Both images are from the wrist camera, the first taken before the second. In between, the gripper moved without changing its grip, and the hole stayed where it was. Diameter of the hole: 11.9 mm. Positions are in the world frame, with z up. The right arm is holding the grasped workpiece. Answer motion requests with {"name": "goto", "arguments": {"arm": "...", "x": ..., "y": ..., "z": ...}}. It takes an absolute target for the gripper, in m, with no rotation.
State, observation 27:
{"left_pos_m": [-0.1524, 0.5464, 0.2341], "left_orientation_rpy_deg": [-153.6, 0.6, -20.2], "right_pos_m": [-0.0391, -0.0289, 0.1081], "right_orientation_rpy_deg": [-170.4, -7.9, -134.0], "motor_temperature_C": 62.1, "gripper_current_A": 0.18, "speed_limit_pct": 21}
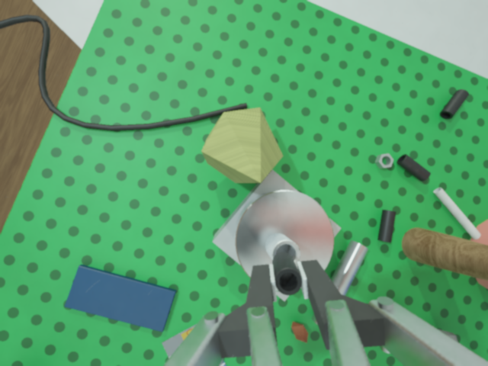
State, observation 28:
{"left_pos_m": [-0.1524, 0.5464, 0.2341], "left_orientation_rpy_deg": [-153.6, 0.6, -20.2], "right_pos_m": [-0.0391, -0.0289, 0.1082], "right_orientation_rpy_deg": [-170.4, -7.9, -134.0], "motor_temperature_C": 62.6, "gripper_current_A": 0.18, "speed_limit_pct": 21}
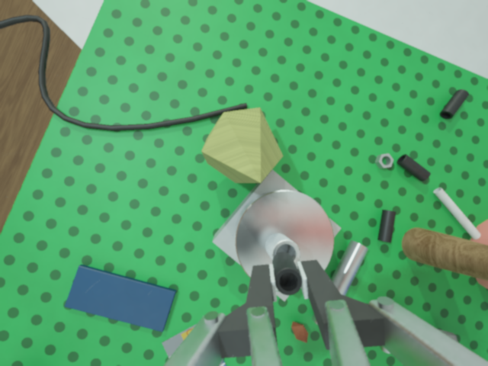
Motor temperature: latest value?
62.6 C

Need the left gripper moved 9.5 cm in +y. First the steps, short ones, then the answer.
Now at [-0.1524, 0.5464, 0.2341]
Move by [0.0000, 0.0950, 0.0000]
x: -0.1524 + 0.0000 = -0.1524
y: 0.5464 + 0.0950 = 0.6414
z: 0.2341 + 0.0000 = 0.2341
Final answer: {"name": "goto", "arguments": {"arm": "left", "x": -0.1524, "y": 0.6414, "z": 0.2341}}

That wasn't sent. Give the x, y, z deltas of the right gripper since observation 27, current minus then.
[0.0000, 0.0000, 0.0001]
